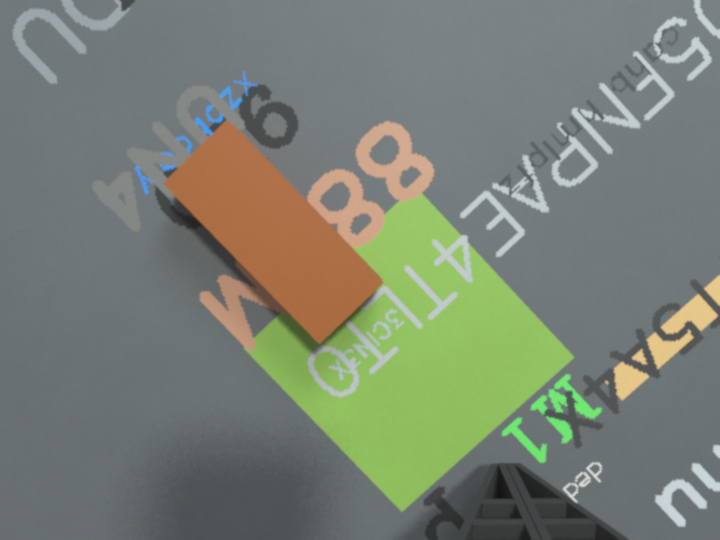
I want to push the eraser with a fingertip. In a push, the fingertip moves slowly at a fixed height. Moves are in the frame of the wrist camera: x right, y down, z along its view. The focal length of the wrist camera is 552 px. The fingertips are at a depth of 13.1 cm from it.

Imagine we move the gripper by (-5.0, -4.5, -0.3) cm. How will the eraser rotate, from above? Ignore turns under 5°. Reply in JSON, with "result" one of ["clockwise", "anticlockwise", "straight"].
{"result": "clockwise"}
